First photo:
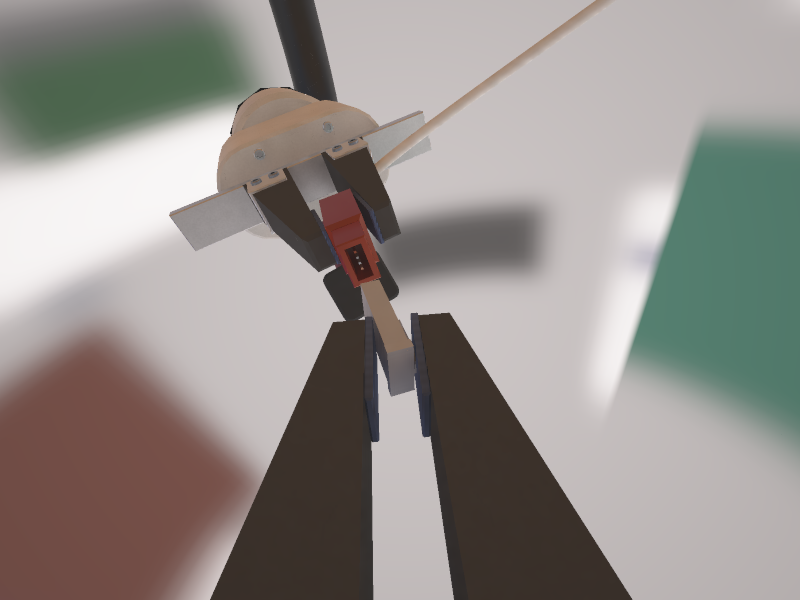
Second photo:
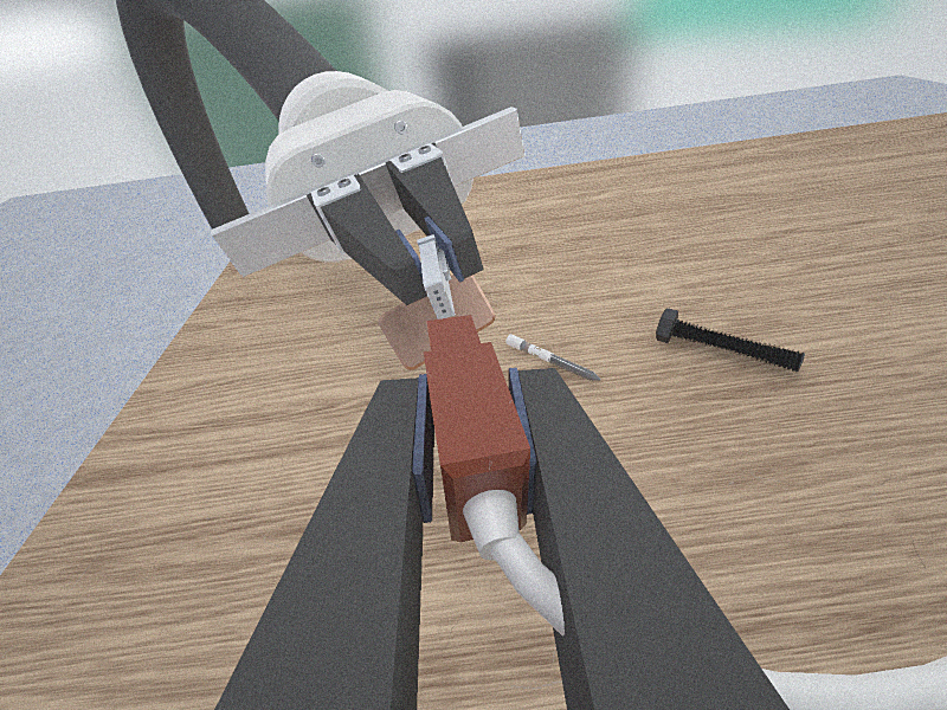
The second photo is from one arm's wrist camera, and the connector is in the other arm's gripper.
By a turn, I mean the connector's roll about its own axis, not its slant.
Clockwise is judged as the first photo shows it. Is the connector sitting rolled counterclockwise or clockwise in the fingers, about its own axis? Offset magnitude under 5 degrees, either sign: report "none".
none
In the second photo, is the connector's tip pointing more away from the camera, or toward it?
Toward
